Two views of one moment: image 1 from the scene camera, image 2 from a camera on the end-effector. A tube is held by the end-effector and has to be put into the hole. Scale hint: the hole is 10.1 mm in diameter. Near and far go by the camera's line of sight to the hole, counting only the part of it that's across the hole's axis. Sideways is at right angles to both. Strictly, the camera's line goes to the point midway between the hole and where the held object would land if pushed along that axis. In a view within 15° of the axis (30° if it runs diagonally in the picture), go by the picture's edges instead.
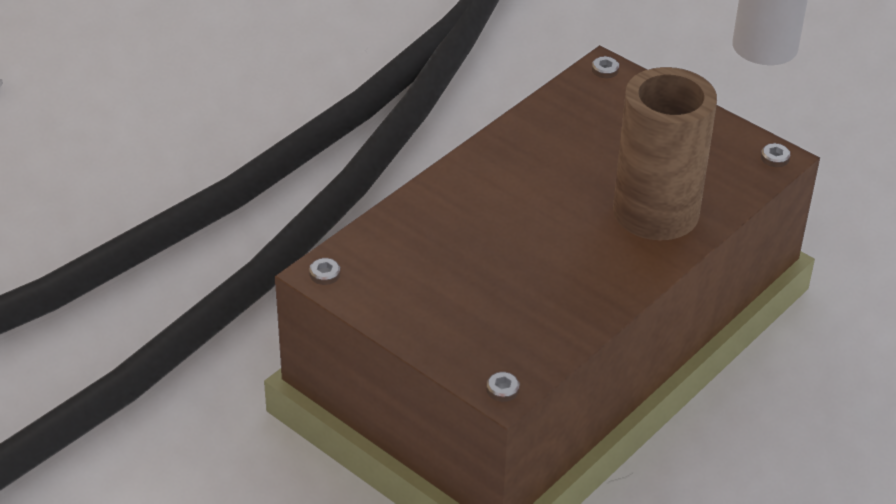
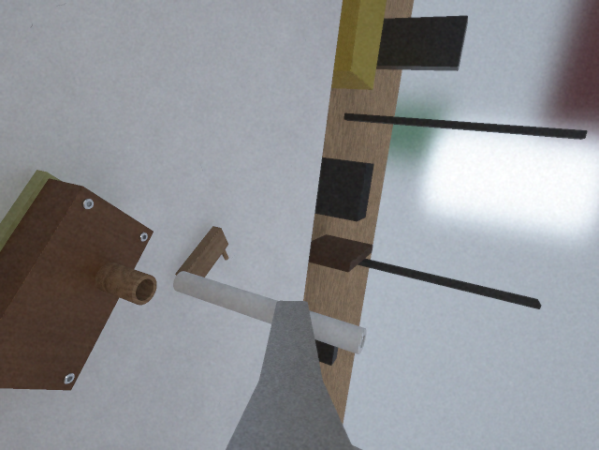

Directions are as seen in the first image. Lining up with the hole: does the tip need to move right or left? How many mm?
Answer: 12.8 mm left

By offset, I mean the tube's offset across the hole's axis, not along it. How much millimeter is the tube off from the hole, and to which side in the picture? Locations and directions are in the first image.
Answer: 12.8 mm to the right

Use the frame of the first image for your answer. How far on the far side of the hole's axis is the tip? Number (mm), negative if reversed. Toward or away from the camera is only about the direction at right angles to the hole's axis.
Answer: 3.5
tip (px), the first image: (765, 45)
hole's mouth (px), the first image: (671, 94)
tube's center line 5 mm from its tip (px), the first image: (770, 18)
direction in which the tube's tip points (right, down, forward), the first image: [-0.02, 0.73, 0.68]
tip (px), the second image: (180, 281)
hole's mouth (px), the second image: (144, 289)
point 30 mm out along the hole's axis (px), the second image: (197, 308)
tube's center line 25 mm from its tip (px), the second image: (223, 295)
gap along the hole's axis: 8.8 mm
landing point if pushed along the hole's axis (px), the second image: (166, 276)
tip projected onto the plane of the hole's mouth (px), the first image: (757, 92)

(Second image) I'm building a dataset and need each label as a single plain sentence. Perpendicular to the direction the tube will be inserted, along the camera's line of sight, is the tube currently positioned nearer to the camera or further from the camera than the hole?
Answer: It is positioned further from the camera.

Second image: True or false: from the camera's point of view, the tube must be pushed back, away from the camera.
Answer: False
